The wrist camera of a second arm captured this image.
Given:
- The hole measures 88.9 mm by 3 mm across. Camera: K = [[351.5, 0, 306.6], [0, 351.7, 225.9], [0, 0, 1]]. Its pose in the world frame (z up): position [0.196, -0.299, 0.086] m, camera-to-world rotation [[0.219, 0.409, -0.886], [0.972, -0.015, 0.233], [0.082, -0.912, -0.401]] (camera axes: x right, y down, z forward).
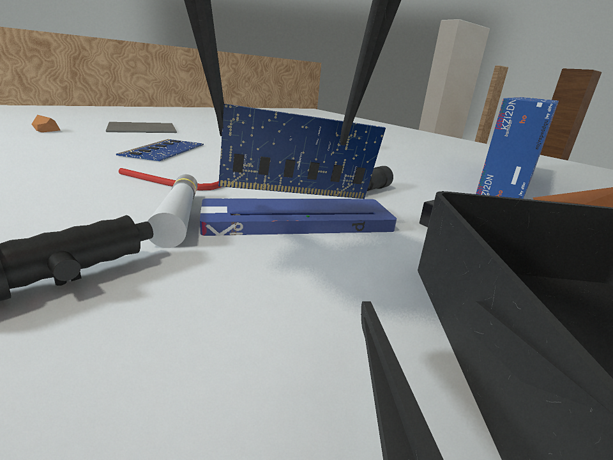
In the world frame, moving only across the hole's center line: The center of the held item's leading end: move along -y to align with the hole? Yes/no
no

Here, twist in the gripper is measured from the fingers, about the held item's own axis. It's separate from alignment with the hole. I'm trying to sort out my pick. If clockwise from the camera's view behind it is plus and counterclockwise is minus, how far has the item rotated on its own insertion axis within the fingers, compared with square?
-9°

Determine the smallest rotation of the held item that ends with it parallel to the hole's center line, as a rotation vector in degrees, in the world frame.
[5, -8, 0]

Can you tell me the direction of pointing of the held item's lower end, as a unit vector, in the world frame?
[-0.13, -0.08, -0.99]

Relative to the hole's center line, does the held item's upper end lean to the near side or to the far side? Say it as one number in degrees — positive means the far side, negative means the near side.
-6

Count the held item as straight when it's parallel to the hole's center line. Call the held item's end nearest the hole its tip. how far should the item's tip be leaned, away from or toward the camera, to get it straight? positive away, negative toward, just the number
-6°

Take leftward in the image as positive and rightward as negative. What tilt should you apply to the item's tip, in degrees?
-6°

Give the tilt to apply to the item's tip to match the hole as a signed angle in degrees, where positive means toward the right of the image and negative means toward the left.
+6°

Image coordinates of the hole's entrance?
[306, 213]

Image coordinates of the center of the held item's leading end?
[295, 192]

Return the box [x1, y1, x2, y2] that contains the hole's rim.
[232, 212, 374, 214]

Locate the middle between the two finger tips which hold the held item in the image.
[283, 137]

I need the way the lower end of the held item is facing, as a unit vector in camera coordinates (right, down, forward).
[-0.19, 0.85, 0.50]

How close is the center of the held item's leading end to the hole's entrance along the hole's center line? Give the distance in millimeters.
13 mm

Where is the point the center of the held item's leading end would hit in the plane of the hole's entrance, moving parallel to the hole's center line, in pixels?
[293, 213]

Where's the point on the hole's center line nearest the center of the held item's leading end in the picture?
[307, 192]
